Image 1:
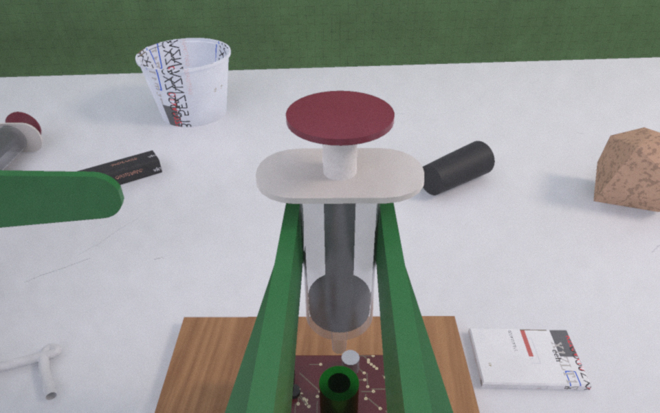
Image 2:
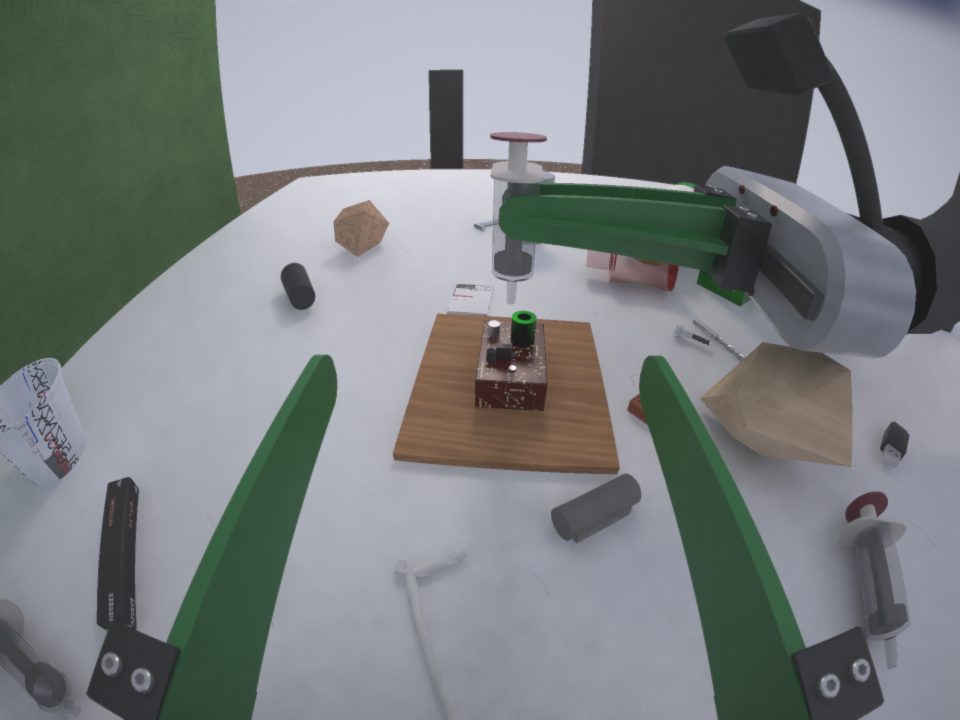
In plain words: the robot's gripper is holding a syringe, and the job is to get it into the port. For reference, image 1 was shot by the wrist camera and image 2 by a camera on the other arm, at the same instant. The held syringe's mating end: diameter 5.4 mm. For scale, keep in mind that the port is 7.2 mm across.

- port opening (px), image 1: [339, 382]
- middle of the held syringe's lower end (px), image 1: [339, 348]
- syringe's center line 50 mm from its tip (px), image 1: [339, 223]
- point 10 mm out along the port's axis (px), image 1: [339, 363]
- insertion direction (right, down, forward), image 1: [0.01, 0.80, 0.59]
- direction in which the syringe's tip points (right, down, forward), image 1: [0.01, 0.80, 0.59]
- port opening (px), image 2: [524, 316]
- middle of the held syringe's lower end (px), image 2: [510, 302]
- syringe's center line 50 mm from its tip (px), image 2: [515, 203]
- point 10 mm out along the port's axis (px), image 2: [525, 299]
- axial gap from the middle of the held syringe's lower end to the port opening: 7.9 mm
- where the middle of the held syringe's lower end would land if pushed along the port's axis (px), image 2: [510, 315]
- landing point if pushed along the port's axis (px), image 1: [339, 363]
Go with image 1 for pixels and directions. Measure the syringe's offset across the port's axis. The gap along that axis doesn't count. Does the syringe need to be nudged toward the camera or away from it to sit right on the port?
Toward it
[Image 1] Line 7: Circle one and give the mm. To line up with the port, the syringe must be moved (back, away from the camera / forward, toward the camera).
Forward, toward the camera, 7.1 mm
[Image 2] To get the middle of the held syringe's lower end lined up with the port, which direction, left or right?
right
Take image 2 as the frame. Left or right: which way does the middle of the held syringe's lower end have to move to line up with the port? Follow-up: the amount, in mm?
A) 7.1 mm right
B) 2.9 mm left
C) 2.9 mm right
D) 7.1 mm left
A
